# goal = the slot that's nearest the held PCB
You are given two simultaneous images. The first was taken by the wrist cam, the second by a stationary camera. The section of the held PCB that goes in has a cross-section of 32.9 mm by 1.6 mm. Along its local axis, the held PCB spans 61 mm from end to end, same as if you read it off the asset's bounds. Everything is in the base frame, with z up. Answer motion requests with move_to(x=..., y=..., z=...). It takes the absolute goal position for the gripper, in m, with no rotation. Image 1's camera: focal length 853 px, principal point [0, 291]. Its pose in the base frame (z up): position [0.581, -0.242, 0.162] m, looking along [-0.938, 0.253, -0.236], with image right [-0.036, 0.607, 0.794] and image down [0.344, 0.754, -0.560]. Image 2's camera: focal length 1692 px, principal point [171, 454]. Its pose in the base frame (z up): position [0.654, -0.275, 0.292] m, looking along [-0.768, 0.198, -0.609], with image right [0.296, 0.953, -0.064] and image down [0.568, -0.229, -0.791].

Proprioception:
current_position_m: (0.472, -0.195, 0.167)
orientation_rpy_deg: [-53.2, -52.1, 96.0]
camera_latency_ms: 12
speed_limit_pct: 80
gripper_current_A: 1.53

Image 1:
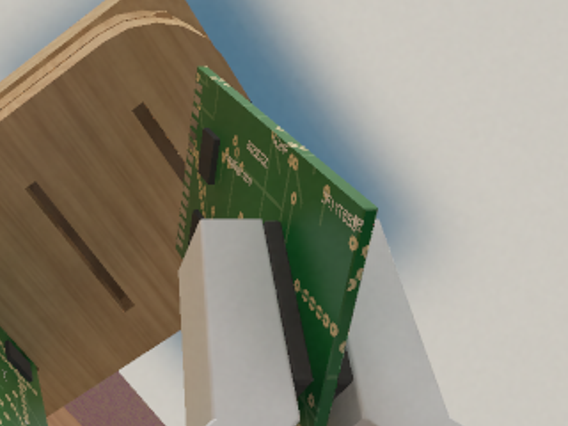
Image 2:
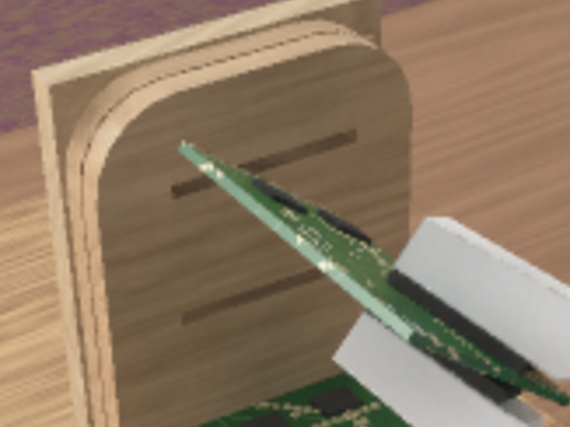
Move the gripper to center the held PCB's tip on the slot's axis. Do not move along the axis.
move_to(x=0.471, y=-0.189, z=0.165)
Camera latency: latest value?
12 ms
